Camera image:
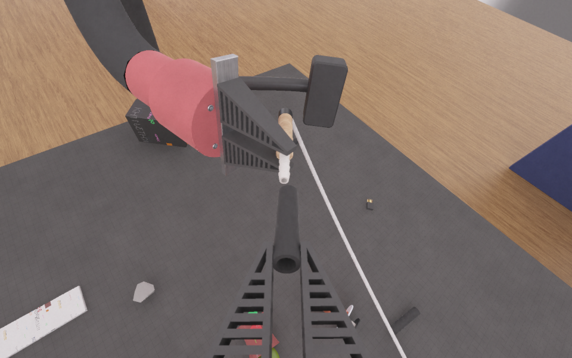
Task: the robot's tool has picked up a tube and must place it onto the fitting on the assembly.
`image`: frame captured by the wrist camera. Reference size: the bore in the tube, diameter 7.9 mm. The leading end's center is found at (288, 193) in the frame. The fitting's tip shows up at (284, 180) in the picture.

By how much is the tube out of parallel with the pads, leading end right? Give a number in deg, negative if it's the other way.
+1
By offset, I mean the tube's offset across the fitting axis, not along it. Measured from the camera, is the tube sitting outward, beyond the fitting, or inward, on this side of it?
Inward
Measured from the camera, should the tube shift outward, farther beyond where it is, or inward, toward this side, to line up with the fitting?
Outward
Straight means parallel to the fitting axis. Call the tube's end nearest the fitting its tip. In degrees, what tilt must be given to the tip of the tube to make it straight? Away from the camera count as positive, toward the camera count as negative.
-11°
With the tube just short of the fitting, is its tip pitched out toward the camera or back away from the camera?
Back away from the camera
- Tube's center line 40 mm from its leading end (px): (286, 245)
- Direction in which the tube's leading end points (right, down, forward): [0.02, -0.53, 0.85]
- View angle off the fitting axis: 43°
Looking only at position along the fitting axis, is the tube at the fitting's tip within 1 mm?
No
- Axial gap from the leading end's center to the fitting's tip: 15 mm
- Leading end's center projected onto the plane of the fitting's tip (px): (288, 175)
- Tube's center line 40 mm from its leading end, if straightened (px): (288, 256)
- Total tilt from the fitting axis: 11°
